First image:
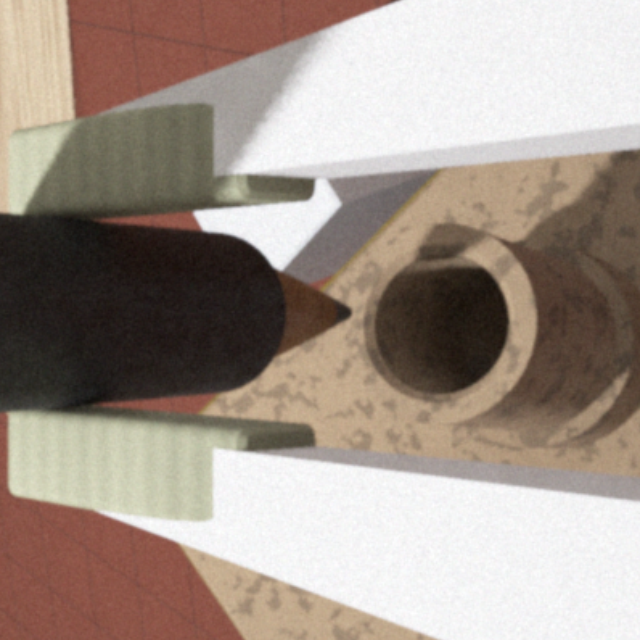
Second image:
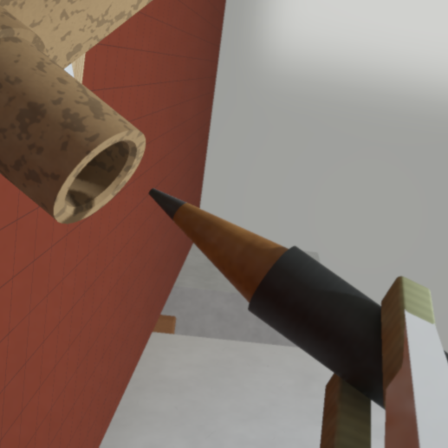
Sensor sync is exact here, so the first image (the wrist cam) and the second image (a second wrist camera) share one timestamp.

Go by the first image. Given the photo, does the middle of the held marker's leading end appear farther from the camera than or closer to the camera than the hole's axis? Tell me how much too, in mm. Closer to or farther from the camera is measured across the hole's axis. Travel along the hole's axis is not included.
farther, 8 mm
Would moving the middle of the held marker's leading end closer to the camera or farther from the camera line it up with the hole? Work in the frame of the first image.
closer
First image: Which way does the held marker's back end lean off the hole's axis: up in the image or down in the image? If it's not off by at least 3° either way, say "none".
down
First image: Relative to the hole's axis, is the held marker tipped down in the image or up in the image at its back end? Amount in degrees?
down, 5°
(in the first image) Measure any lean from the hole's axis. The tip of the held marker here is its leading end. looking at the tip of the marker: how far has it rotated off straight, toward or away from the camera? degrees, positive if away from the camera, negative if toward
+3°
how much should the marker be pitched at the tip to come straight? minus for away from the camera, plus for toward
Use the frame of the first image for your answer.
+3°
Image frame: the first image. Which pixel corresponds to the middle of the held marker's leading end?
(346, 312)
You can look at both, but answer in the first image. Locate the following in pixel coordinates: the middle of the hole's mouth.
(436, 322)
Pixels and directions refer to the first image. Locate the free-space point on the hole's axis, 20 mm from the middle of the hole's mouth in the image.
(362, 306)
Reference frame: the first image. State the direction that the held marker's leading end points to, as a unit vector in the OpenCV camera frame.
[0.58, 0.00, 0.82]
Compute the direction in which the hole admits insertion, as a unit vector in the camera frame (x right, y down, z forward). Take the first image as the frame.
[0.61, 0.09, 0.79]
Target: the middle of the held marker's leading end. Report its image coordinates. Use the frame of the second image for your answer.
(151, 191)
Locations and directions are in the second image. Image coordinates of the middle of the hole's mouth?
(102, 177)
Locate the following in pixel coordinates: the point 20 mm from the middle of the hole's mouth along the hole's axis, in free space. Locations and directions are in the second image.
(178, 240)
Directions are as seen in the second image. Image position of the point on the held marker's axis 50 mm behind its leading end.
(344, 329)
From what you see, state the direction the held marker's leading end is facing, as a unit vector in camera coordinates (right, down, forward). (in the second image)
[-0.82, -0.56, 0.13]
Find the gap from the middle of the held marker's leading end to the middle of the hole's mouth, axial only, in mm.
7 mm
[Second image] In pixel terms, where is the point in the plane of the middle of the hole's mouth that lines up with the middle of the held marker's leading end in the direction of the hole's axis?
(126, 171)
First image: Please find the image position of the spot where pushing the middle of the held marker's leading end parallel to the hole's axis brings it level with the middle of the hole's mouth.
(371, 318)
